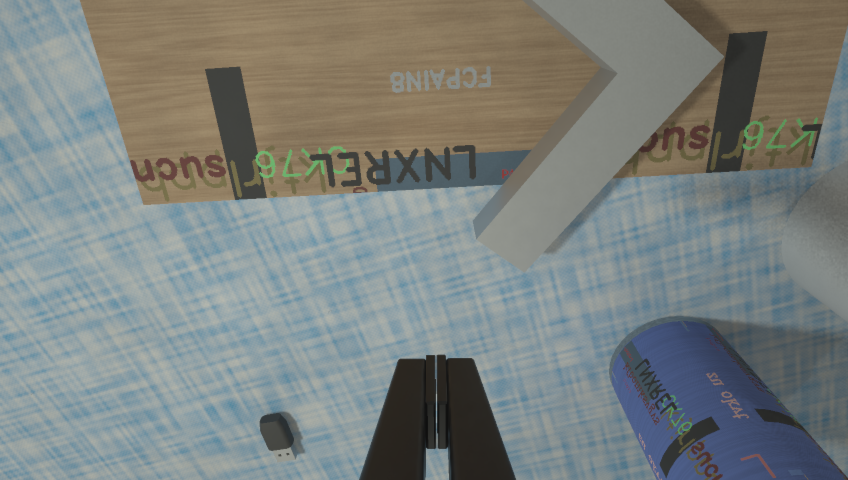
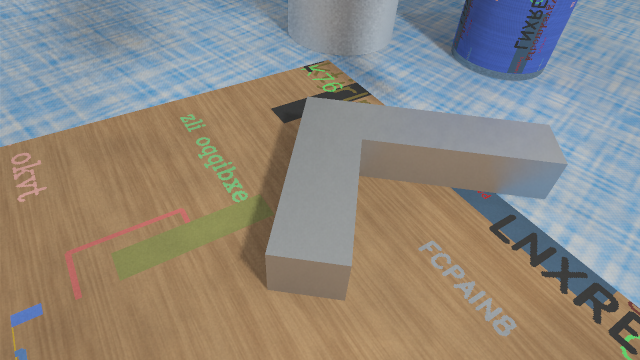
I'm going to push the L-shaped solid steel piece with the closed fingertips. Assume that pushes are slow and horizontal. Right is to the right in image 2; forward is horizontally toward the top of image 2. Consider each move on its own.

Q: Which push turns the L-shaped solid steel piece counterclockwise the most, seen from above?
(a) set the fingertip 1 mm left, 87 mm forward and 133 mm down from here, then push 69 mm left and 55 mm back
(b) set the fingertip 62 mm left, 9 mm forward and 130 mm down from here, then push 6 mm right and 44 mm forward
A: (b)

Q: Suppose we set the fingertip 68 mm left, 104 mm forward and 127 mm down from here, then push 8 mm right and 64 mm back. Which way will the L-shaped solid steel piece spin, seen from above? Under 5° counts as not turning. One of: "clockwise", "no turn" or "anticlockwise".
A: clockwise

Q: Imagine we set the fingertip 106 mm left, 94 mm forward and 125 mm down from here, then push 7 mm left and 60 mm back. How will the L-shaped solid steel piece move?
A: It slides, and turns counterclockwise by about 30° (seen from above).

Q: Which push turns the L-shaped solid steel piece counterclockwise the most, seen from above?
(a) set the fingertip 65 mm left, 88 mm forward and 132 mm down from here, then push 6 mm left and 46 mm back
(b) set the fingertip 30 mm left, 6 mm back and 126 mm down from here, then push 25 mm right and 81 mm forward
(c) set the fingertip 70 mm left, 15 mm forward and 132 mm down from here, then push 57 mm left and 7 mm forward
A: (b)

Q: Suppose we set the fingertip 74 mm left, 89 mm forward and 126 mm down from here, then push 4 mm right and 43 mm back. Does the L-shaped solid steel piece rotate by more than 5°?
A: No.

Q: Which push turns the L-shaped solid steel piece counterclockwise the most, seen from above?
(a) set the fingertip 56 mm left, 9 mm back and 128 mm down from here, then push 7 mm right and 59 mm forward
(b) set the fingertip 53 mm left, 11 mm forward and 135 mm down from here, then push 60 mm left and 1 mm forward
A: (a)

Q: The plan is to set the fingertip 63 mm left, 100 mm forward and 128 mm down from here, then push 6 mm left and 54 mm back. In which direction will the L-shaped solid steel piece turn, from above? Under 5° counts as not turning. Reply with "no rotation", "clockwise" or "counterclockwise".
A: no rotation

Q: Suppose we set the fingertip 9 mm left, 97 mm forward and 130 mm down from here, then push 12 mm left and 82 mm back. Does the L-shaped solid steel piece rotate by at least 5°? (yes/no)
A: yes

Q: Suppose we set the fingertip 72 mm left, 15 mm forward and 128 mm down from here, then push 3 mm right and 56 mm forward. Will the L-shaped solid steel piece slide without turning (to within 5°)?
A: Yes.

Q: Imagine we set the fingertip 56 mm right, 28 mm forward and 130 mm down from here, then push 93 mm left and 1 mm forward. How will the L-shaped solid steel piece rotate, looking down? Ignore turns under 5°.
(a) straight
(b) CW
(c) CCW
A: a
